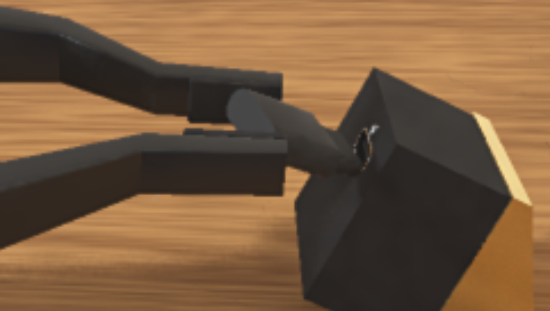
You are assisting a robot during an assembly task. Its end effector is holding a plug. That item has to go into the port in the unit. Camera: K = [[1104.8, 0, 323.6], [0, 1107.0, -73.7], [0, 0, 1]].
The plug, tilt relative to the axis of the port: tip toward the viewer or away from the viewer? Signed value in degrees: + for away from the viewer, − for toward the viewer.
31.6
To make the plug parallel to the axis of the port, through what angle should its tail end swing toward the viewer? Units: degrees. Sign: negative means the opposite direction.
-31.6
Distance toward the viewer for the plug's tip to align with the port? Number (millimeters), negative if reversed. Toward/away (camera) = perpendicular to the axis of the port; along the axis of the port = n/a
-6.3
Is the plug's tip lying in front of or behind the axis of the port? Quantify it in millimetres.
6.3 mm in front
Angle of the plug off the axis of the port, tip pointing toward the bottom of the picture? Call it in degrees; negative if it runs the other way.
-3.9
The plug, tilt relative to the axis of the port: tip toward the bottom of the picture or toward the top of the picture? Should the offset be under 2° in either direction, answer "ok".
Up
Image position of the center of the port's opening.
[363, 149]
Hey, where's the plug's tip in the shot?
[345, 154]
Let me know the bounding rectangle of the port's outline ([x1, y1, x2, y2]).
[355, 130, 370, 169]
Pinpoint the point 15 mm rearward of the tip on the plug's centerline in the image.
[299, 138]
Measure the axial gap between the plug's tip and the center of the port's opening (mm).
5.2
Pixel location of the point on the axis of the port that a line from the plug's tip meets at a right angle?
[342, 139]
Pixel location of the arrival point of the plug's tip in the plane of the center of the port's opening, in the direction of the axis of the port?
[366, 164]
